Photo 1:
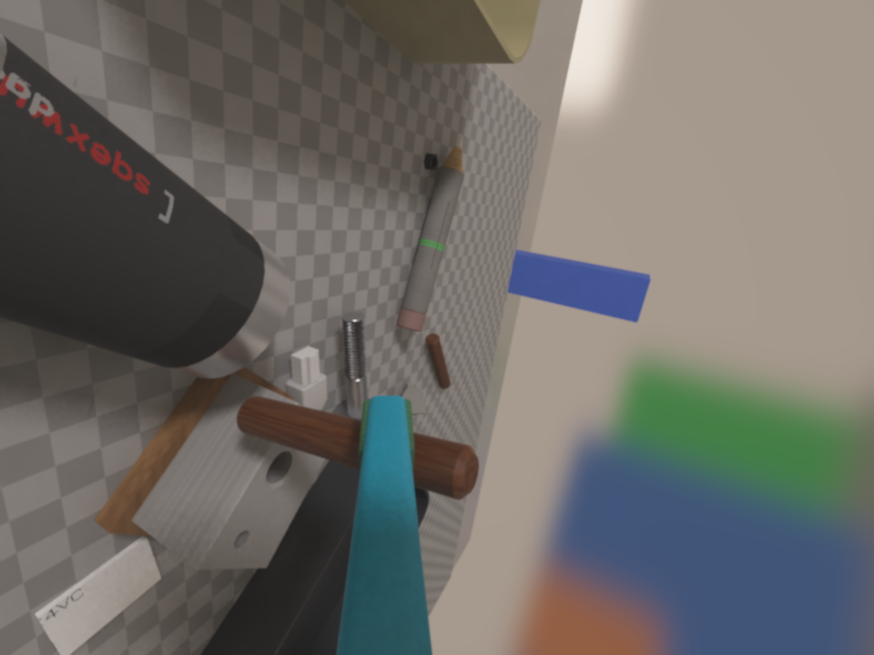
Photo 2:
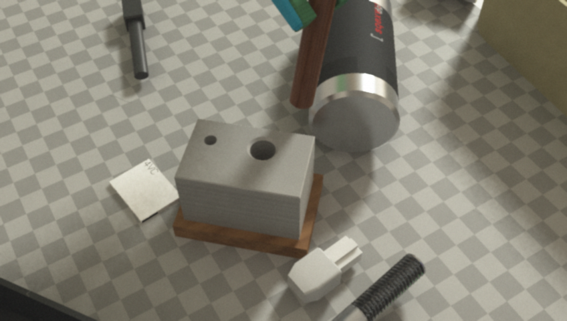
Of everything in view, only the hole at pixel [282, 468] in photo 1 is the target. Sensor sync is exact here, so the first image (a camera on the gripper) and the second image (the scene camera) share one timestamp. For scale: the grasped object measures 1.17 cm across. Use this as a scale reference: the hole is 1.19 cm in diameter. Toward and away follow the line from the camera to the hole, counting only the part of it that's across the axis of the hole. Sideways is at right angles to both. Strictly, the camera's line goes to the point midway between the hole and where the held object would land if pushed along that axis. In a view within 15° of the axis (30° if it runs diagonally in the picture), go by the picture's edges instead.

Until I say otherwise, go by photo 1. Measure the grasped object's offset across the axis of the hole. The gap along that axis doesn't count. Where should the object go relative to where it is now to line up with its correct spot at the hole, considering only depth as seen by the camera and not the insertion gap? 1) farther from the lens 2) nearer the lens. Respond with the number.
1

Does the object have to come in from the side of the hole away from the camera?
No

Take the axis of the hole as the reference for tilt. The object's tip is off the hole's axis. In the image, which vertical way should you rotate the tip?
Up

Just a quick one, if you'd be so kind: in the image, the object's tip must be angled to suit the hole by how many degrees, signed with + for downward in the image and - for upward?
-6°

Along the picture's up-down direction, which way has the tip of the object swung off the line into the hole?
Downward

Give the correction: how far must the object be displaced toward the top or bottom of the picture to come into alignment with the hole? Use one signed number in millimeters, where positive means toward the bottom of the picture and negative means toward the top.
+10.1 mm

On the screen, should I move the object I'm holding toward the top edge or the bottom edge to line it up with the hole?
bottom

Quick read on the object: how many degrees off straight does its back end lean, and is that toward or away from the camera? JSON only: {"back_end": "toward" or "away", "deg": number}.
{"back_end": "toward", "deg": 10}

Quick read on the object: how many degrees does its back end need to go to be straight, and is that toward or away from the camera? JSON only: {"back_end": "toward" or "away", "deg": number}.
{"back_end": "away", "deg": 10}

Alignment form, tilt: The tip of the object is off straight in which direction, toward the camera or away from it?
The tip is off straight by 10° away from the camera.
